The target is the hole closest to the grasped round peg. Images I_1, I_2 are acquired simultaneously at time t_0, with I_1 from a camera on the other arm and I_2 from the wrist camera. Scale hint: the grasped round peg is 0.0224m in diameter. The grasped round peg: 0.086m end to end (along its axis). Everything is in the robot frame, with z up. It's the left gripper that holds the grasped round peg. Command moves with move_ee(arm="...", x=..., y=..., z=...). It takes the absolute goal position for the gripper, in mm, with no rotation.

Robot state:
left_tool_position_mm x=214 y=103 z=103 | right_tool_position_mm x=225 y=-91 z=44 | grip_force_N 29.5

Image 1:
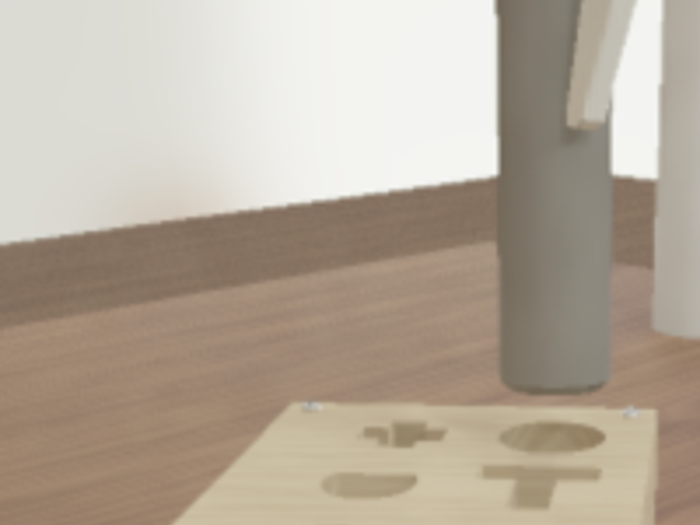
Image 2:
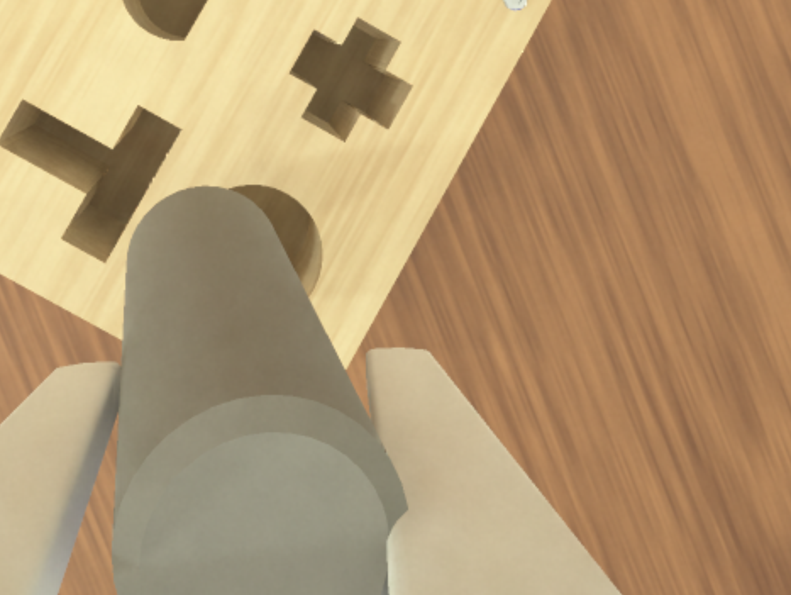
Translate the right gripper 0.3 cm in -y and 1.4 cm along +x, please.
move_ee(arm="right", x=239, y=-94, z=44)
